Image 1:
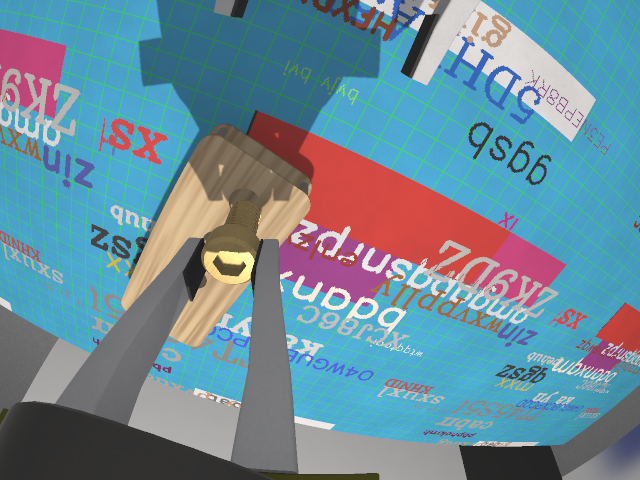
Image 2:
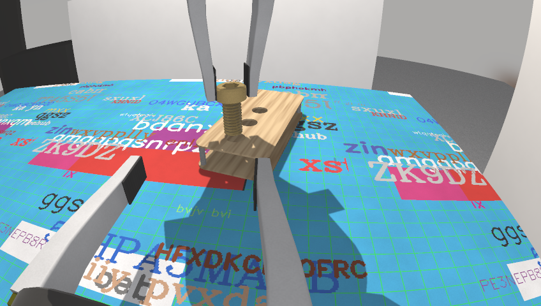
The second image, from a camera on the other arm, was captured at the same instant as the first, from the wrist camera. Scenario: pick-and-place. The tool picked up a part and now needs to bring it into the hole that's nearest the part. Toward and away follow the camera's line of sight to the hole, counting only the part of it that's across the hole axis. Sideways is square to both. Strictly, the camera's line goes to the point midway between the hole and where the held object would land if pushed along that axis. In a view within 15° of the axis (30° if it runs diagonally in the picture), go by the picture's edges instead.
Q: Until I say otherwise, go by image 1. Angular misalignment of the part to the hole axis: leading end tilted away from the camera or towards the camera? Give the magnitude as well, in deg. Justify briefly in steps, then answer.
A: Leading end at (245,213)
30 mm back along its center line: (234,248)
If it were straight, that would be at (232,246)
The difference has a component of 0.6 px away from the camera
At about 1.86 px/mm, that's 0.6 / 1.86 = 0.3 mm
Its rear end leans asin(0.3 / 30) = 1° that way, so its leading end points towards the camera
=> towards, 1°

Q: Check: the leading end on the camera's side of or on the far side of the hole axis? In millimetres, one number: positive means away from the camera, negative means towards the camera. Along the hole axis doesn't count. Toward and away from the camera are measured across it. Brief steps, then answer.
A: Image 1: leading end at (245,213), hole at (244,203)
Image 2: leading end at (233,132), hole at (235,137)
Let g be the gap along the axis, d the offset away from image 1's camera, and s the offset to the right in image 1
s ≈ 2.5 mm
In image 1 it looks 4.6 mm out along the axis: 0.49 g + 0.87 d - 0.01 s = 4.6
In image 2 it looks 4.6 mm out along the axis: 0.88 g + 0.46 d + 0.11 s = 4.6
Solving: g = 3.0 mm, d = 3.6 mm
=> 3.6

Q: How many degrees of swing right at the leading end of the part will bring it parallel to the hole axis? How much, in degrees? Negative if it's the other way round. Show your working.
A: Leading end at (245,213)
30 mm back along its center line: (234,248)
If it were straight, that would be at (232,246)
The difference has a component of 2.2 px right
At about 2.3 px/mm, that's 2.2 / 2.3 = 1.0 mm
Its rear end leans asin(1.0 / 30) = 2° that way, so its leading end points left
=> 2

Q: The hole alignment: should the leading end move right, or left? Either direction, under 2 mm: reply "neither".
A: left
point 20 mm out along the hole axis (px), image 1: (235,222)
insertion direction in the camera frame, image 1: [-0.01, -0.52, 0.85]
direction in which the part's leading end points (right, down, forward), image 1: [-0.03, -0.54, 0.84]
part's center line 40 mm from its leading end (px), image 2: (230,86)
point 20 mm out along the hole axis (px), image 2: (234,115)
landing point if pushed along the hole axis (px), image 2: (233,135)
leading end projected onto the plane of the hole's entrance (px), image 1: (246,210)
